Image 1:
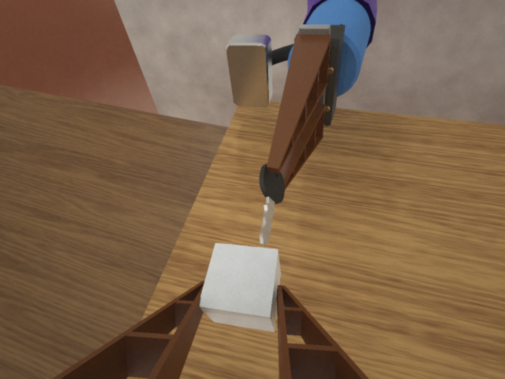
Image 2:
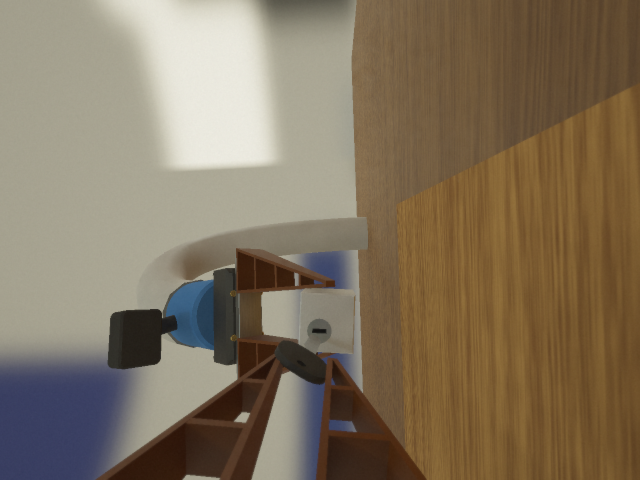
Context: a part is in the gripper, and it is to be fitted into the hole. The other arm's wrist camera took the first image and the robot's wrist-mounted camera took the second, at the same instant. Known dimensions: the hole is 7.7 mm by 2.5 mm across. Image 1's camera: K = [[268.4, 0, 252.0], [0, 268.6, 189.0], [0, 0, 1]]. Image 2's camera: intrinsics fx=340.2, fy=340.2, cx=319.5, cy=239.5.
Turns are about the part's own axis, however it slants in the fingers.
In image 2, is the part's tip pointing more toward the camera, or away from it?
Away
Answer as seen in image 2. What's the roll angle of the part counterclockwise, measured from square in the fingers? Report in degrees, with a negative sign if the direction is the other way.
-27
